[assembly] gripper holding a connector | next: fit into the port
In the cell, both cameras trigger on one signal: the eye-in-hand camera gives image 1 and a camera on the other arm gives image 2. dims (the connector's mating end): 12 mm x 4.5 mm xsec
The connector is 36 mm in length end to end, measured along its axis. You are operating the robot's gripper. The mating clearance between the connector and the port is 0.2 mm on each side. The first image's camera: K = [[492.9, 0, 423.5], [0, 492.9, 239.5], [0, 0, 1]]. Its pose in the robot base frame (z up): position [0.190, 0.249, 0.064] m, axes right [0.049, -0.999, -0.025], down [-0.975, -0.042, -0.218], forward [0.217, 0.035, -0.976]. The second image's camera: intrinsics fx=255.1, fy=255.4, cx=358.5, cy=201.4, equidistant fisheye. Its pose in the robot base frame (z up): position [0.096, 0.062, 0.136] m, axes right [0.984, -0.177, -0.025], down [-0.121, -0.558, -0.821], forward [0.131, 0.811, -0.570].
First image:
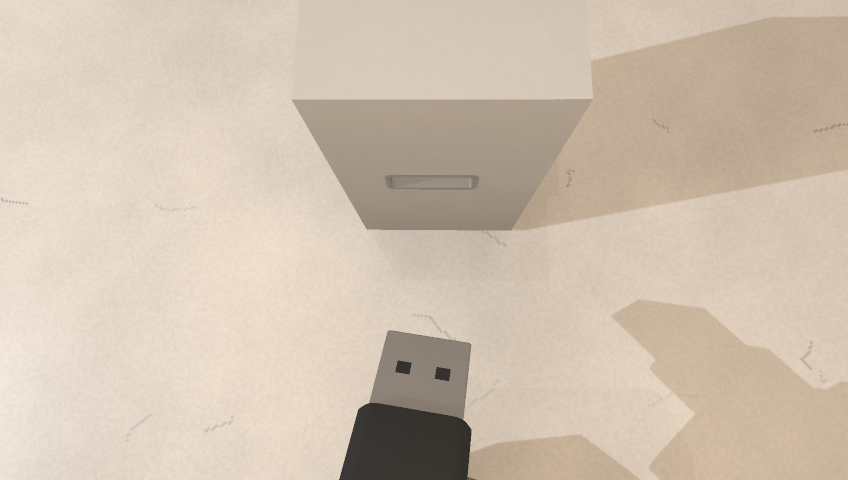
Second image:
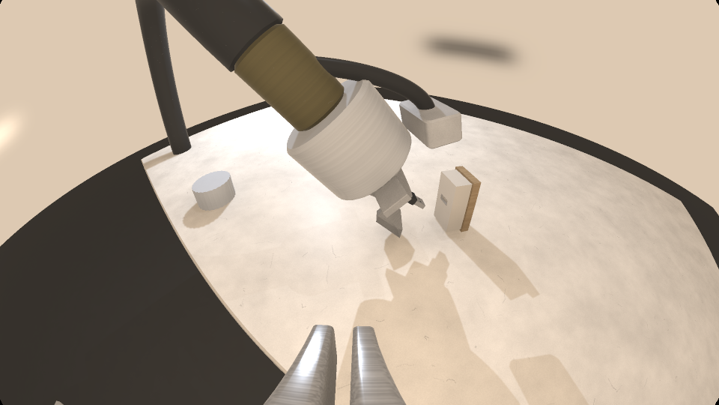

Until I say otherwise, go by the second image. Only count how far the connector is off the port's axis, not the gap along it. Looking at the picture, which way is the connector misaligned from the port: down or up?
Down
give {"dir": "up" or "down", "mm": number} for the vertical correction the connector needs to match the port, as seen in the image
{"dir": "up", "mm": 1.2}
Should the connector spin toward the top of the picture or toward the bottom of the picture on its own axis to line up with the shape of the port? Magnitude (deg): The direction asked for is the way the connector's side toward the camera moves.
1° up
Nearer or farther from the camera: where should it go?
nearer
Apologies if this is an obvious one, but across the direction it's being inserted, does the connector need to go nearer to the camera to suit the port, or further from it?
nearer
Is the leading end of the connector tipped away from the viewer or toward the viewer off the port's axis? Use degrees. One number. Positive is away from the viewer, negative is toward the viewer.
16
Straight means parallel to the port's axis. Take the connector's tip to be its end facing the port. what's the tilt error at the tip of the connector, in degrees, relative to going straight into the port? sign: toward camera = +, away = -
-16°
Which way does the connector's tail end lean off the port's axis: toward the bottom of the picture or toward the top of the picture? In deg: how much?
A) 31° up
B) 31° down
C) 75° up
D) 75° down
A
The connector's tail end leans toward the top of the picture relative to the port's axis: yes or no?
yes
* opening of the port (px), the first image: [431, 182]
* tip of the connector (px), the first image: [428, 344]
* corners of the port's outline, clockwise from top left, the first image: [389, 176], [474, 176], [472, 187], [392, 187]
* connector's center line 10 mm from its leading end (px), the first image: [417, 408]
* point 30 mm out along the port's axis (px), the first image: [429, 388]
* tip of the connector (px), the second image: [422, 204]
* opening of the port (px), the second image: [443, 199]
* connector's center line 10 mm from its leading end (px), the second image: [415, 200]
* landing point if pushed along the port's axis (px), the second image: [443, 200]
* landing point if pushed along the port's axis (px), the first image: [430, 185]
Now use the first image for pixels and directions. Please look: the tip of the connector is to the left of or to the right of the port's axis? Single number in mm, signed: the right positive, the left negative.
-0.2
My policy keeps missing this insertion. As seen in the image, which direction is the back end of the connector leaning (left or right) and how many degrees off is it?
Left, 8 degrees
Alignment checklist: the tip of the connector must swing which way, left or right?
left
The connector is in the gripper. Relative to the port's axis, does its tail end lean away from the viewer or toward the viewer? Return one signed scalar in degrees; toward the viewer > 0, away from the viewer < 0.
34
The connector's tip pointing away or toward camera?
away
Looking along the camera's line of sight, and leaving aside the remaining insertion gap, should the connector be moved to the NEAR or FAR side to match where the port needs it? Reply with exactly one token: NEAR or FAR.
NEAR
